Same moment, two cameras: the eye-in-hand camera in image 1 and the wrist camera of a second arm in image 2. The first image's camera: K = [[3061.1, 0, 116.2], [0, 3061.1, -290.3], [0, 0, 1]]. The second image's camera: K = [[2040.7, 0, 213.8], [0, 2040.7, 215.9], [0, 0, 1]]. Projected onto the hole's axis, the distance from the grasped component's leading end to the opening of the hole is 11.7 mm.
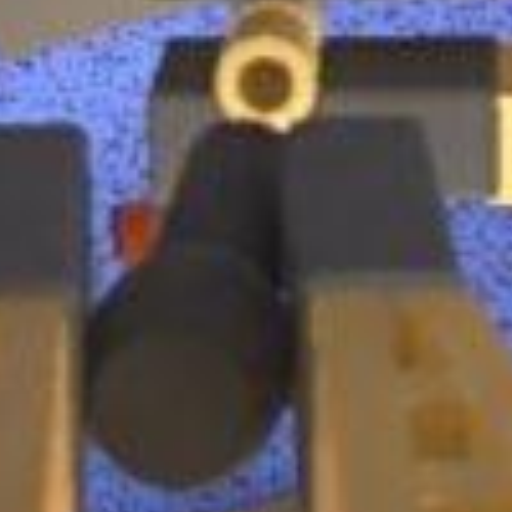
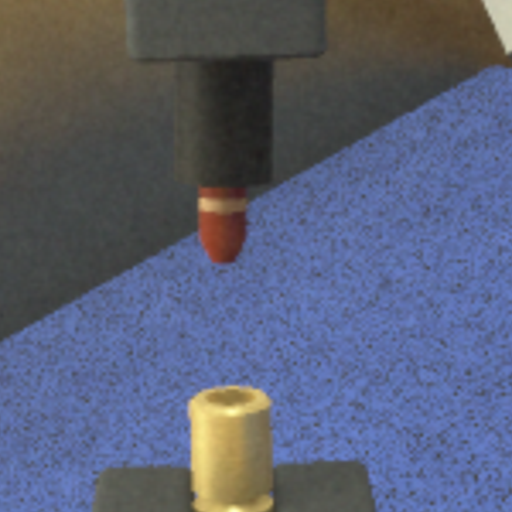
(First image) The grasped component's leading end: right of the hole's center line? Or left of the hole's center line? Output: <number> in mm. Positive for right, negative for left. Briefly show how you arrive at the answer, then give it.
Tip at (254, 145), hole at (265, 85)
Gap along the axis ≈ 11.7 mm
Pushed straight in, it lands at (263, 89)
Its miss has a component of 0.8 px left
Scale that way ≈ 14.37 px/mm
Offset = 0.8 / 14.37 = 0.1 mm
Answer: -0.1
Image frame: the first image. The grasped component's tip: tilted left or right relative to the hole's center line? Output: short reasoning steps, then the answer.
Tip at (254, 145)
30 mm back along its center line: (205, 303)
If it were straight, that would be at (226, 320)
The difference has a component of 23.2 px left
At about 17.76 px/mm, that's 23.2 / 17.76 = 1.3 mm
Its back end leans asin(1.3 / 30) = 2° that way, so its tip points right
Answer: right
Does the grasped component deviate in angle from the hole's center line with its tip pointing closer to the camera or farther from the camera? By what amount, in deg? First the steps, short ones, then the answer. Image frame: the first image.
Tip at (254, 145)
30 mm back along its center line: (205, 303)
If it were straight, that would be at (226, 320)
The difference has a component of 12.4 px closer to the camera
At about 16.67 px/mm, that's 12.4 / 16.67 = 0.7 mm
Its back end leans asin(0.7 / 30) = 1° that way, so its tip points farther from the camera
Answer: farther, 1°
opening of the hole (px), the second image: (230, 397)
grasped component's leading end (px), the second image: (223, 261)
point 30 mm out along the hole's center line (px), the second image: (220, 41)
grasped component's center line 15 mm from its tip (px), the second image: (224, 80)
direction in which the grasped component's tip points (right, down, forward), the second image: [0.00, 0.98, 0.19]
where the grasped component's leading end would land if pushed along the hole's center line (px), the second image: (226, 397)
